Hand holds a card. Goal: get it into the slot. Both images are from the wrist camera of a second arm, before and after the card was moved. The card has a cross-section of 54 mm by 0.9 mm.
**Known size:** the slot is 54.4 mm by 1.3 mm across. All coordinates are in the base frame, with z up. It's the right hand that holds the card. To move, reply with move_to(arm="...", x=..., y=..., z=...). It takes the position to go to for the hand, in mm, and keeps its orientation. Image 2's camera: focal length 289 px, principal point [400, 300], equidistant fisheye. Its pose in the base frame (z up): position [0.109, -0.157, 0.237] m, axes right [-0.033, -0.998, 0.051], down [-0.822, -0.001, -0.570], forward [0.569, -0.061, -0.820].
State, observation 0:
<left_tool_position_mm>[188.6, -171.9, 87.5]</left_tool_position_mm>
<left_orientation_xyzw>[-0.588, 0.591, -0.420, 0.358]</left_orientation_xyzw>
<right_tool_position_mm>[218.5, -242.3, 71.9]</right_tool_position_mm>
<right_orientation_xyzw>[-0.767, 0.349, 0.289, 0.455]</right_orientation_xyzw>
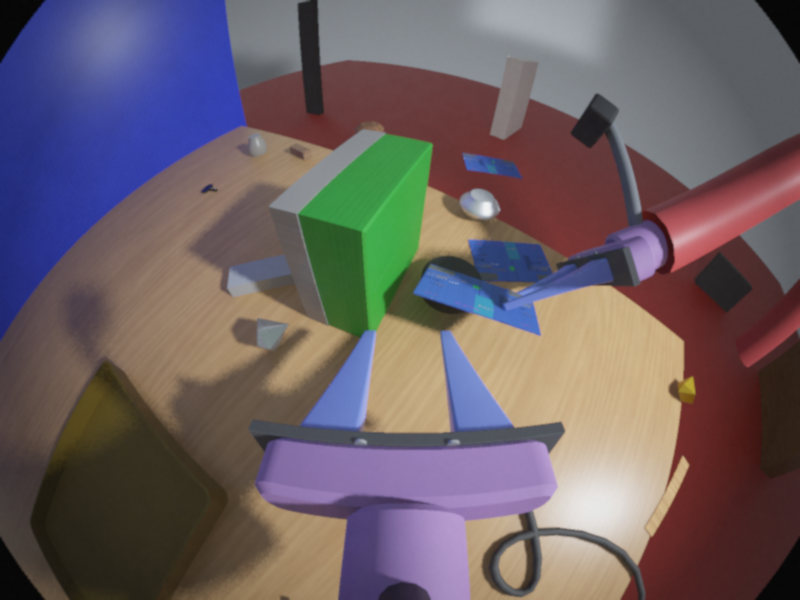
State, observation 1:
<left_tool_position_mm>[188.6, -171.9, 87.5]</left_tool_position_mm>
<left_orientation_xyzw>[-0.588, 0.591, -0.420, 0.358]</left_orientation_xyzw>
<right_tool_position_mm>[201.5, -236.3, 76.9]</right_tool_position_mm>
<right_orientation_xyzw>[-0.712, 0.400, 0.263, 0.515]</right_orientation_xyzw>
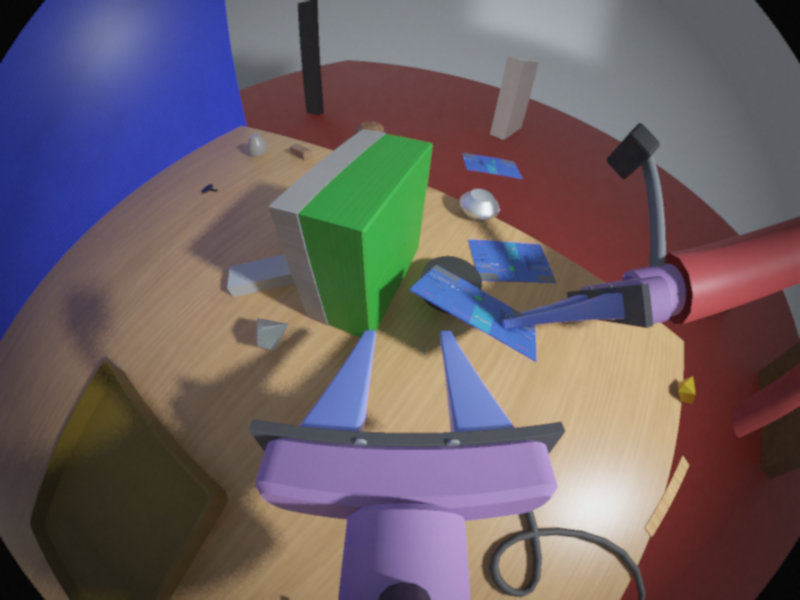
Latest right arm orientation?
[-0.712, 0.400, 0.263, 0.515]
